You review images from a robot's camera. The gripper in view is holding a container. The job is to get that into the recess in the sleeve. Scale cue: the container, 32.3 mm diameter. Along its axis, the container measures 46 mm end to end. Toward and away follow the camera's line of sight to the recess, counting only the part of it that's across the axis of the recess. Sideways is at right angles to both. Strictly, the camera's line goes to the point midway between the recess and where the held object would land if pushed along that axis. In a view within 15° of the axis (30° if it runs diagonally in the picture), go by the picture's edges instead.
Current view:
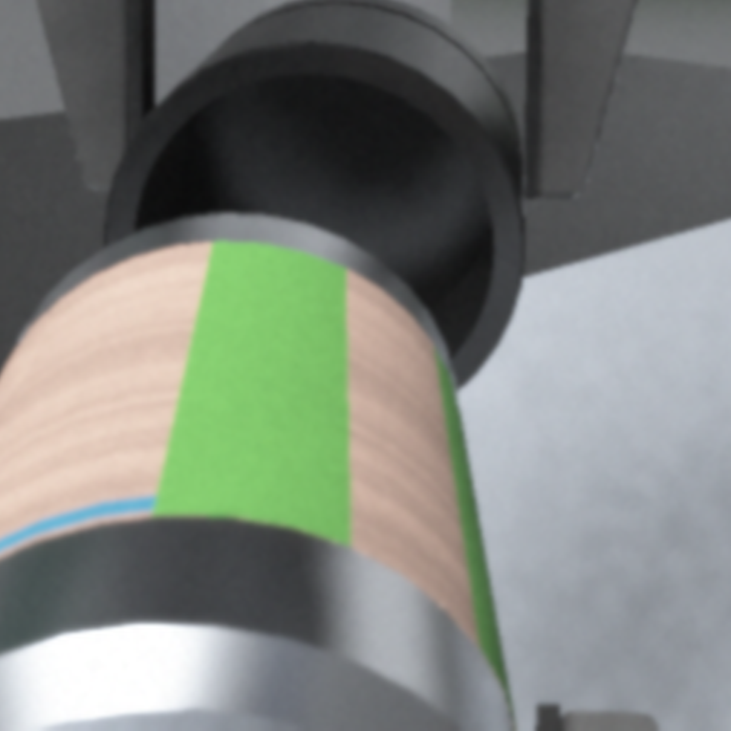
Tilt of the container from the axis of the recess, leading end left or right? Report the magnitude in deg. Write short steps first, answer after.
Leading end at (236, 408)
30 mm back along its center line: (194, 710)
If it were straight, that would be at (117, 683)
The difference has a component of 81.8 px right
At about 19.46 px/mm, that's 81.8 / 19.46 = 4.2 mm
Its tail end leans asin(4.2 / 30) = 8° that way, so its leading end points left
Answer: left, 8 degrees
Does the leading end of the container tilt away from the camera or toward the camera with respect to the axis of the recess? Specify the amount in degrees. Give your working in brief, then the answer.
If it were straight, the container would be seen about 29° from end-on
It's seen about 30° from end-on
Its tail end leans 30 - 29 = 1° away from the camera, so its leading end points toward the camera
Answer: toward, 1 degree
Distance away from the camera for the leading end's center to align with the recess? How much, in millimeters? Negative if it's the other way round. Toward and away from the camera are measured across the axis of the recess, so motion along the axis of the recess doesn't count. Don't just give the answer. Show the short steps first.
Leading end at (236, 408), recess at (314, 249)
Gap along the axis ≈ 26.2 mm
Pushed straight in, it lands at (293, 276)
Its miss has a component of 32.5 px away from the camera
Scale that way ≈ 10.14 px/mm
Offset = 32.5 / 10.14 = 3.2 mm
Answer: -3.2
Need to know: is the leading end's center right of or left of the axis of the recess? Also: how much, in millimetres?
left, 0.9 mm
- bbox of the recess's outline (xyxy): [134, 74, 493, 414]
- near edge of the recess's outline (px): (382, 88)
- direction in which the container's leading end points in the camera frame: [-0.12, -0.27, 0.96]
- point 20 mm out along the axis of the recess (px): (277, 340)
